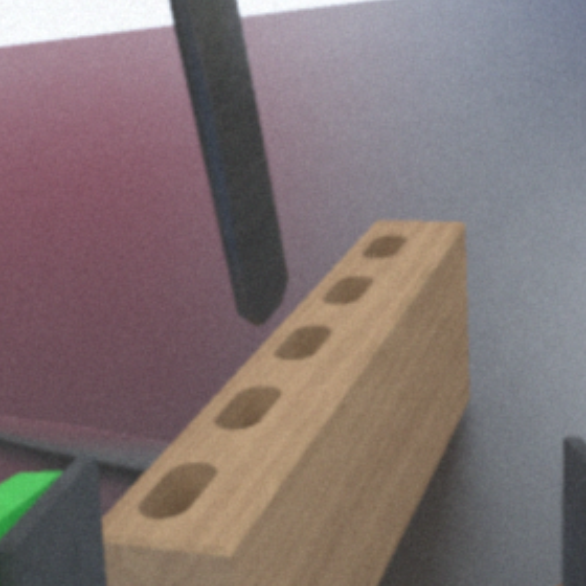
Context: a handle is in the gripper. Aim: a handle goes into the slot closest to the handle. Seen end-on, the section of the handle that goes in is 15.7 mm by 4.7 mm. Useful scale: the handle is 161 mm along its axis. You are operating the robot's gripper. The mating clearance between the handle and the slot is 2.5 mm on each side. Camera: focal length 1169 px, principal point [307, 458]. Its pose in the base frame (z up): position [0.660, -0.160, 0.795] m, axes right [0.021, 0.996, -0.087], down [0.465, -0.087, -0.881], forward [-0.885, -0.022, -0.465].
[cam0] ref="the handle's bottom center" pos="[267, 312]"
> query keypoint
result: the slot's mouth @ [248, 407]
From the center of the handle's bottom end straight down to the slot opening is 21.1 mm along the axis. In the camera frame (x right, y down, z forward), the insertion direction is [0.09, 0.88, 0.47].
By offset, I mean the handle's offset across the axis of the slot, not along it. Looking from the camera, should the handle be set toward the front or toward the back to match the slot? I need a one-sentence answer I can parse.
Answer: It should be set toward the back.
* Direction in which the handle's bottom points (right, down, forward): [0.15, 0.75, 0.64]
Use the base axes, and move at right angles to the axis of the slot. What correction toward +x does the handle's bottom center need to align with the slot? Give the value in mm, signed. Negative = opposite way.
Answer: -3.1
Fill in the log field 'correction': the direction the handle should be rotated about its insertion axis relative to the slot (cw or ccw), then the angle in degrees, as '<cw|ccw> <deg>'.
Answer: ccw 9
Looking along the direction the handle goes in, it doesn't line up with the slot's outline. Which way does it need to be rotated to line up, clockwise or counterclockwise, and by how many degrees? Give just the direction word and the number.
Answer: counterclockwise 9
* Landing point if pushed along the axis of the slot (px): [277, 411]
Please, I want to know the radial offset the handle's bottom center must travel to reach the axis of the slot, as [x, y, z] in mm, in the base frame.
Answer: [-3.1, -6.0, 0.0]
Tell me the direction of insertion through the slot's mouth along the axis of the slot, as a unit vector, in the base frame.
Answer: [0.00, 0.00, -1.00]
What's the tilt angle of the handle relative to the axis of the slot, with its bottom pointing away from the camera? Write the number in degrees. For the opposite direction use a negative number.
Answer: 12
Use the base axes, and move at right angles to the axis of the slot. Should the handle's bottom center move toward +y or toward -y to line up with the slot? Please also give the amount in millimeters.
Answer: -y, 6.0 mm
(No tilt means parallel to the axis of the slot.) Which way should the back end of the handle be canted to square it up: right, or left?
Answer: It should be canted right.
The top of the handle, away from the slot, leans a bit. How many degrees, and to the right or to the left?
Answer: 5° to the left
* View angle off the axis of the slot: 65°
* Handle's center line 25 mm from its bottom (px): [243, 196]
